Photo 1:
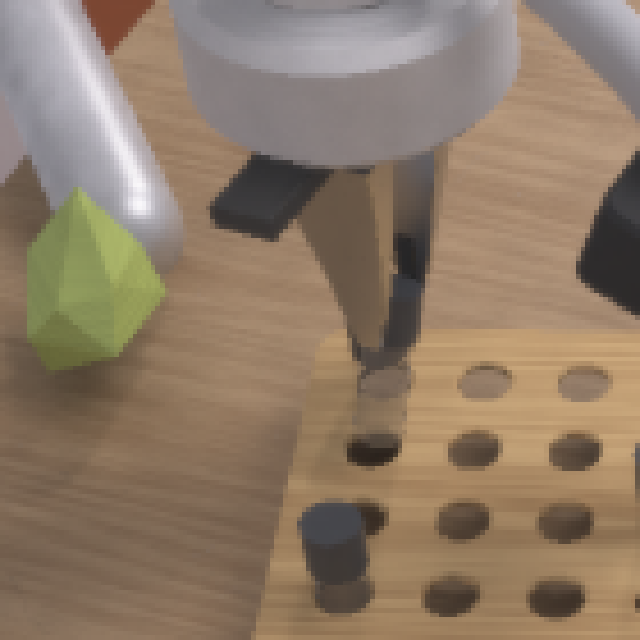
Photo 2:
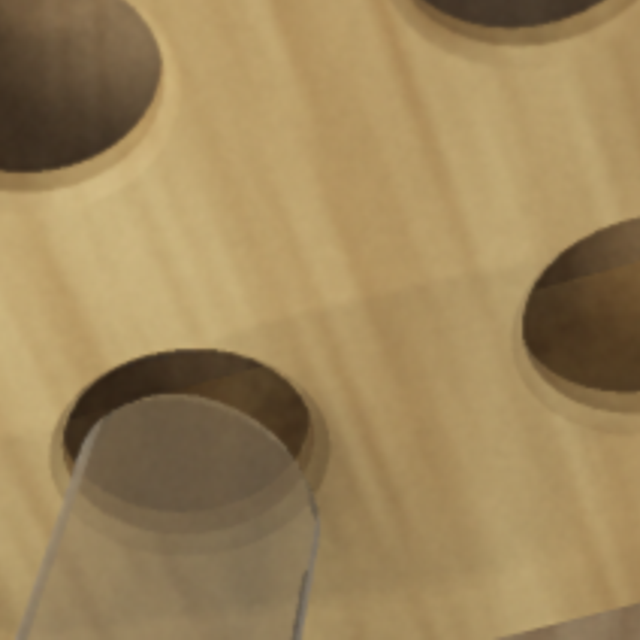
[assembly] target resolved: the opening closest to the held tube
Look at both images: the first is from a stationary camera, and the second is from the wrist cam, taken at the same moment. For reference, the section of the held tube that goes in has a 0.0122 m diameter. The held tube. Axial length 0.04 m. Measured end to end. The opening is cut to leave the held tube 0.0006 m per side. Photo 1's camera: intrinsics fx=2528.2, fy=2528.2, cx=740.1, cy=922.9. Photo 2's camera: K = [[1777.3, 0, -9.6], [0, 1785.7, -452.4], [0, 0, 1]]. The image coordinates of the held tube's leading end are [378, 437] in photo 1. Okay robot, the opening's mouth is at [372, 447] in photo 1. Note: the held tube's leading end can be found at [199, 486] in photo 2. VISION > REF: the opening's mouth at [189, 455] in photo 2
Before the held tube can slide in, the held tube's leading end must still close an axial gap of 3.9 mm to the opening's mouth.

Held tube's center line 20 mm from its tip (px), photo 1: [385, 363]
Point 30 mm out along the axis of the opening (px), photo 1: [355, 351]
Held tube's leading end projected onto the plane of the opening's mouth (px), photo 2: [191, 422]
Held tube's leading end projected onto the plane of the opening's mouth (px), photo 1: [380, 449]

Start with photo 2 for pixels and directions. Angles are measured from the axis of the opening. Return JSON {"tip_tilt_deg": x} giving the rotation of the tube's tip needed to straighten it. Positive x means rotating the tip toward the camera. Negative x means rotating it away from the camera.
{"tip_tilt_deg": 6.8}

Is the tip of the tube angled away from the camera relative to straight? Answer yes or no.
yes

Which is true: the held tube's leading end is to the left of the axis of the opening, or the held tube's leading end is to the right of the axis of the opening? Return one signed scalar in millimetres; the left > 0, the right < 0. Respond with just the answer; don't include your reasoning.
0

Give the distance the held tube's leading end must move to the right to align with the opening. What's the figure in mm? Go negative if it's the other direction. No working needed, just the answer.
0

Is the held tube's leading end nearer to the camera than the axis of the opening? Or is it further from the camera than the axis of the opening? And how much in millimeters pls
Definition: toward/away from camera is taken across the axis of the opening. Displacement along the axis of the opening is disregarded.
2 mm nearer

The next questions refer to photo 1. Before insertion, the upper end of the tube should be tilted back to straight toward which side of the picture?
Left

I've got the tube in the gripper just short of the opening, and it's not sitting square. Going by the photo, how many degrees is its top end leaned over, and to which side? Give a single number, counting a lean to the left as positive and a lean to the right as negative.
-13.6°

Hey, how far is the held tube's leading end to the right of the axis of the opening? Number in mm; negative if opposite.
2

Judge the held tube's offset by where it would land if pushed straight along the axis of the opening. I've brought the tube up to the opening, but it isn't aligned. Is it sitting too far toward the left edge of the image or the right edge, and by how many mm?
The right edge, 2 mm

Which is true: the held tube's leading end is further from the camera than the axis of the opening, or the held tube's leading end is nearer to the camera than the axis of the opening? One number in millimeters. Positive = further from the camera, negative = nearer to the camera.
-1

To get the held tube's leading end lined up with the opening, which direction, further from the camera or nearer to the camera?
Further
